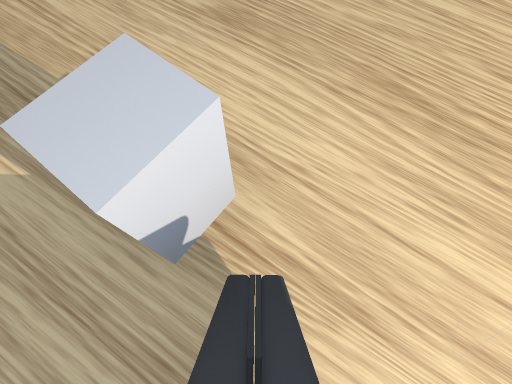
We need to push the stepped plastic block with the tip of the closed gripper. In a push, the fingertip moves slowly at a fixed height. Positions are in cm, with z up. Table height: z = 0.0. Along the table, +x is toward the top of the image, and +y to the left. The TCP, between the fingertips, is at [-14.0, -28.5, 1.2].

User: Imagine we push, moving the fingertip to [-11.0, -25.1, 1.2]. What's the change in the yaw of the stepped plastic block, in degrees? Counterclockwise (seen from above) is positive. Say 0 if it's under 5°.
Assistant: -14
